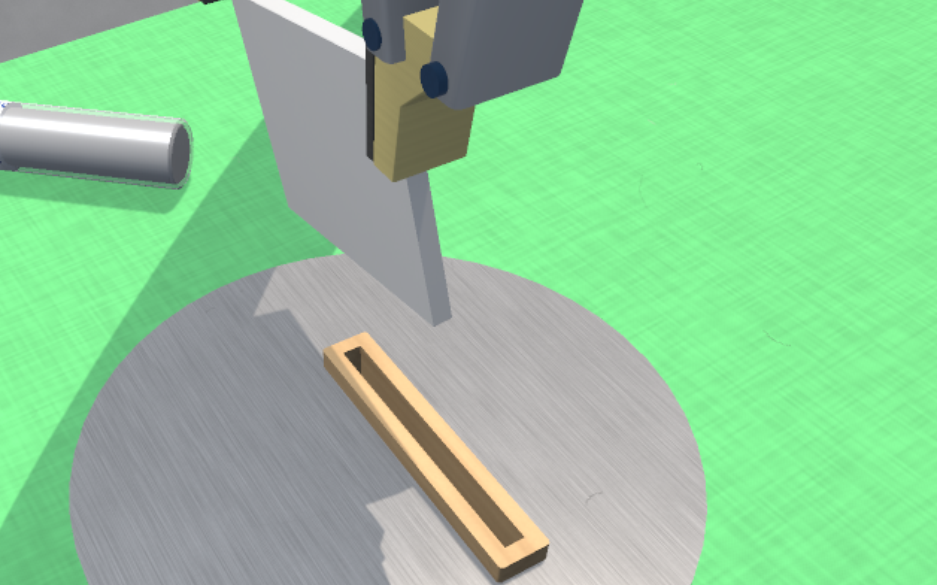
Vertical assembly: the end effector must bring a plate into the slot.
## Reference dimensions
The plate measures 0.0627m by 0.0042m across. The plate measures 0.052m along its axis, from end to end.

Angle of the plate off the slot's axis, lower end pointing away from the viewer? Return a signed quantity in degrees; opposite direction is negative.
-5
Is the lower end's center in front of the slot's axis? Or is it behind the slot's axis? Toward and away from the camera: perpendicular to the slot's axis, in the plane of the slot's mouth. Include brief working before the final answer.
Lower end at [361, 257], slot at [426, 437]
Gap along the axis ≈ 28.7 mm
Pushed straight in, it lands at [362, 353]
Its miss has a component of 82.4 px away from the viewer
Scale that way ≈ 3.25 px/mm
Offset = 82.4 / 3.25 = 25.4 mm
Answer: behind
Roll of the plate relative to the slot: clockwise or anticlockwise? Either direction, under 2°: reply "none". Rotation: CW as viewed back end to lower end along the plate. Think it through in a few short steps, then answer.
Across its lower end, its midline runs from [353, 261] to [370, 253]
Matched to the slot, that would run from [353, 261] to [370, 253]
So it's rolled about 0°
Answer: none
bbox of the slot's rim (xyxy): [342, 345, 524, 547]
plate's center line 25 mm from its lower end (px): [338, 153]
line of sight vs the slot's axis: 41°
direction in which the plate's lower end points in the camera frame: [0.21, 0.75, 0.63]
